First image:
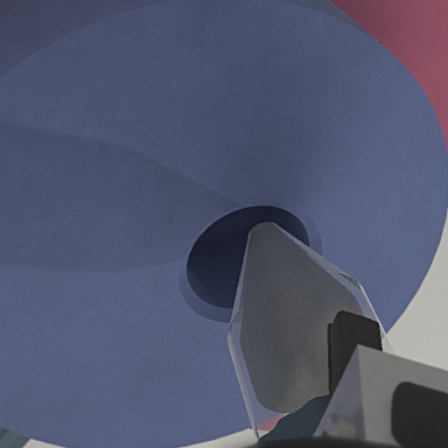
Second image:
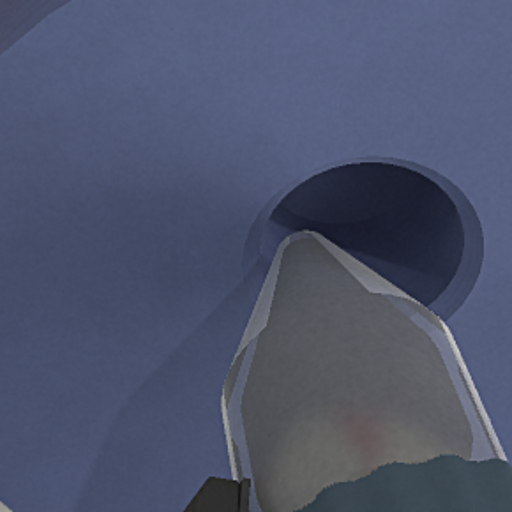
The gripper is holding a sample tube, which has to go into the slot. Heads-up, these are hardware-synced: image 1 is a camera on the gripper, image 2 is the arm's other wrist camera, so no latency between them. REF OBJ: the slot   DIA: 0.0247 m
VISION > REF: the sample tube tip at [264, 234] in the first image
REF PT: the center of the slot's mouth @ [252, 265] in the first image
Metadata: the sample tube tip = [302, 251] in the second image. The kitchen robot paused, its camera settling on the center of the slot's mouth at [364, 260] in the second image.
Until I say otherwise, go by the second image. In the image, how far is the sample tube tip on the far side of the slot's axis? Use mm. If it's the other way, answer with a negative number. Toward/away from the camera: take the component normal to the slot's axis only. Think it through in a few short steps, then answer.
The second image: leading end at [302, 251], slot at [364, 260]
The first image: leading end at [264, 234], slot at [252, 265]
Let g be the gap along the axis, d the offset away from the second image's camera, and s the offset to the right in the second image
s ≈ -7.0 mm
In the second image it looks -2.3 mm out along the axis: 0.61 g + 0.79 d + 0.04 s = -2.3
In the first image it looks -4.3 mm out along the axis: 0.68 g - 0.15 d + 0.72 s = -4.3
Solving: g = 0.4 mm, d = -2.9 mm
=> -2.9
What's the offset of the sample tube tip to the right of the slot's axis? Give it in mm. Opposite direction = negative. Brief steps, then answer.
Leading end at [302, 251], slot at [364, 260]
Gap along the axis ≈ 0.5 mm
Pushed straight in, it lands at [302, 248]
Its miss has a component of 60.2 px left
Scale that way ≈ 8.55 px/mm
Offset = 60.2 / 8.55 = 7.0 mm
=> -7.0
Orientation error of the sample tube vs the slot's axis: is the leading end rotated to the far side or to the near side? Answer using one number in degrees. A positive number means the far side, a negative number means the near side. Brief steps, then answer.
If it were straight, the sample tube would be seen about 37° from end-on
It's seen about 40° from end-on
Its back end leans 40 - 37 = 3° to the far side, so its leading end points to the near side
=> -3
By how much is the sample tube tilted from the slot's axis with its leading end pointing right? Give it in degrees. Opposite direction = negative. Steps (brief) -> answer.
Leading end at [302, 251]
30 mm back along its center line: [362, 452]
If it were straight, that would be at [323, 447]
The difference has a component of 37.6 px right
At about 10.88 px/mm, that's 37.6 / 10.88 = 3.5 mm
Its back end leans asin(3.5 / 30) = 7° that way, so its leading end points left
=> -7
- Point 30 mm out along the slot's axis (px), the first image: [308, 380]
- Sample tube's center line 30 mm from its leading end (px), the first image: [315, 363]
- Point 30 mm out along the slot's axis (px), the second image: [401, 453]
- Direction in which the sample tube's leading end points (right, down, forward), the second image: [-0.25, -0.48, 0.84]
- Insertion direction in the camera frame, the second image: [-0.13, -0.45, 0.88]
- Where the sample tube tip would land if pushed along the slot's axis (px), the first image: [263, 232]
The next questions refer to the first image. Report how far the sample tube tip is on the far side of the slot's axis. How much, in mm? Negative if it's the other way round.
-6.2
